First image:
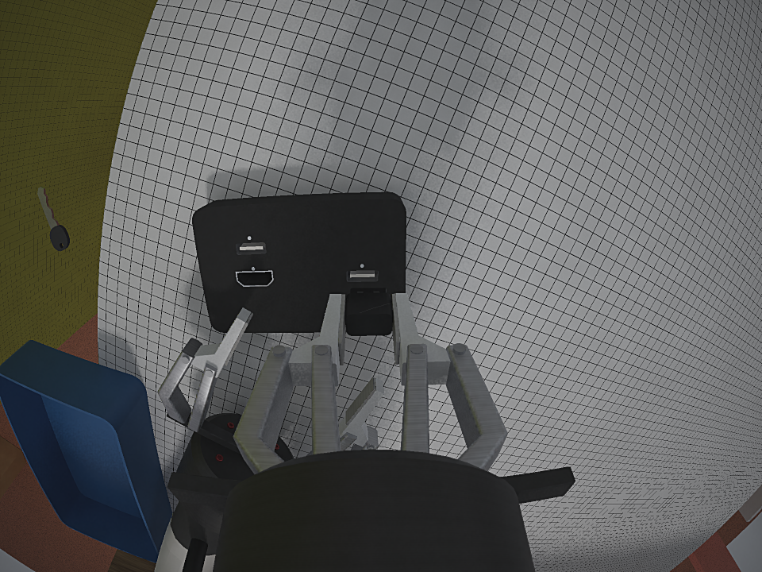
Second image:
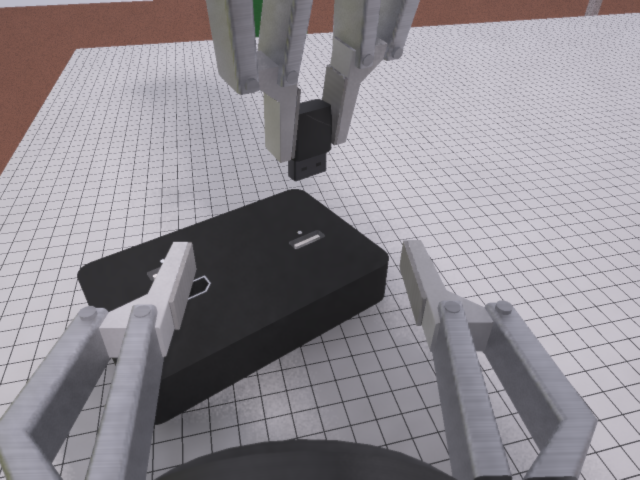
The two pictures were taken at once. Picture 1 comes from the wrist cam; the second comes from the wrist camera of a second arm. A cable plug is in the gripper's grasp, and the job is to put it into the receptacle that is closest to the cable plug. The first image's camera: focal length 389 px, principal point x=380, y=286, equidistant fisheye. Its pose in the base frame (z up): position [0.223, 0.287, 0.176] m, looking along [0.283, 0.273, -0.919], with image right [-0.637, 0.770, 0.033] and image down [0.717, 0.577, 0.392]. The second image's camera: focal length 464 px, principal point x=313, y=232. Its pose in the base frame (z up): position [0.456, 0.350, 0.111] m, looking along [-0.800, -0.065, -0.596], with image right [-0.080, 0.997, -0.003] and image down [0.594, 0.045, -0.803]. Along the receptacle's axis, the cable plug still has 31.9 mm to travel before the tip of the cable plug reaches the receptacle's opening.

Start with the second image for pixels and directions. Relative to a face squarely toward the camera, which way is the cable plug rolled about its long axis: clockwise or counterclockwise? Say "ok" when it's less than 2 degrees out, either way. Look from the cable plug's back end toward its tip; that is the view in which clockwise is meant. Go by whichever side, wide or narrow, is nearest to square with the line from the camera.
counterclockwise

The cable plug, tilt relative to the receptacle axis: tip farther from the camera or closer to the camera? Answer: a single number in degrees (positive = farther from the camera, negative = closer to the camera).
0

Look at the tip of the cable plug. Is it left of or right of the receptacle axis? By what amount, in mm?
0 mm

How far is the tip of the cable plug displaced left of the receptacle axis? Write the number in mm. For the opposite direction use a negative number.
0

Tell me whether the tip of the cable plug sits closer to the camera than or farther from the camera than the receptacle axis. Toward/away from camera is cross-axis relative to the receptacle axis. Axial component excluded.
farther

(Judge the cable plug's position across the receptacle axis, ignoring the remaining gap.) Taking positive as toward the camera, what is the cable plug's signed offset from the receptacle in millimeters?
-5 mm

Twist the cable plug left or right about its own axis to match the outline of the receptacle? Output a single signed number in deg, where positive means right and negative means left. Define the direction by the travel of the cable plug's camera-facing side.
1

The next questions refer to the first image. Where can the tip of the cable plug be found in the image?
x=368, y=293

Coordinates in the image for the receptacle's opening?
x=362, y=276

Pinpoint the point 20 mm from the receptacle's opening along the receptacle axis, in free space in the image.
x=361, y=291

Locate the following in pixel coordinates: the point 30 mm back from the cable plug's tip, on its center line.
x=369, y=324

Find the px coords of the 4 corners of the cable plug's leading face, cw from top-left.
x=350, y=287, x=386, y=287, x=386, y=299, x=350, y=299

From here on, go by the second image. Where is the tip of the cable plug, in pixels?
x=307, y=173

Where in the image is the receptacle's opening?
x=307, y=239

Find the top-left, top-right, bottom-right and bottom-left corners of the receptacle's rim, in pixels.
x=287, y=242, x=318, y=229, x=326, y=236, x=295, y=249

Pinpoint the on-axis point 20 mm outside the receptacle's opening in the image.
x=306, y=203

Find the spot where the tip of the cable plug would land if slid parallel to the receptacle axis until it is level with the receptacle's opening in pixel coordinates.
x=308, y=232

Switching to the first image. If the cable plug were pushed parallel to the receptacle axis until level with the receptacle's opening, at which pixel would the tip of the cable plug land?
x=368, y=269
